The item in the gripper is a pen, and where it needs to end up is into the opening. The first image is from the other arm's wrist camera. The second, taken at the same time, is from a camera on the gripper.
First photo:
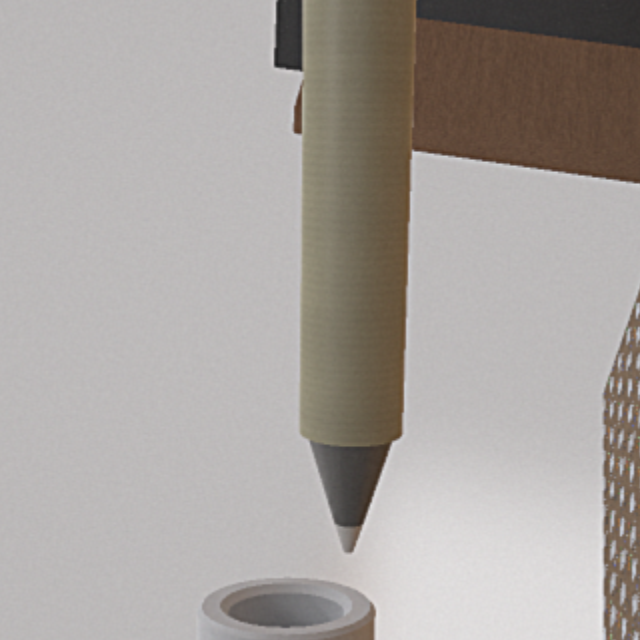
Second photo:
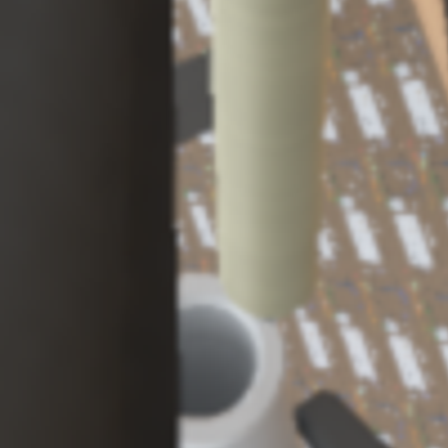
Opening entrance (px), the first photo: (286, 604)
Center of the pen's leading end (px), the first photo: (348, 551)
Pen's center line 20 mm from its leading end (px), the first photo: (353, 298)
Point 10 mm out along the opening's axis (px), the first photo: (286, 484)
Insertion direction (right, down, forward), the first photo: [0.00, 0.99, 0.16]
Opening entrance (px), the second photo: (200, 356)
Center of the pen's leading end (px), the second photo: (268, 322)
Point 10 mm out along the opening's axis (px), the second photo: (191, 295)
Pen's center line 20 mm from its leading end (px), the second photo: (269, 204)
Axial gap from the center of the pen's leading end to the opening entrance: 5.5 mm
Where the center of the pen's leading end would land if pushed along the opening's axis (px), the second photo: (272, 355)
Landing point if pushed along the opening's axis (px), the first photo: (347, 618)
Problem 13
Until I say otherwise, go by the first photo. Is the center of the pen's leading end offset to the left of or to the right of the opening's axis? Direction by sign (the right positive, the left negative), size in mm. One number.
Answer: +4.9
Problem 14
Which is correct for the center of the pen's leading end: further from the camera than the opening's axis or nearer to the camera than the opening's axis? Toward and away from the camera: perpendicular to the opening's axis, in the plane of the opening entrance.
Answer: Nearer
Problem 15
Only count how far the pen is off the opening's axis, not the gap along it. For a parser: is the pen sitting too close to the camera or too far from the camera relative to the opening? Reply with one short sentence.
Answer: It is too close to the camera.
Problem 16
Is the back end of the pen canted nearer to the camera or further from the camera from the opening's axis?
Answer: Nearer
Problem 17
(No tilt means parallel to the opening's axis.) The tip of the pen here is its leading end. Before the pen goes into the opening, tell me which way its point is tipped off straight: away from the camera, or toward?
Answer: Away
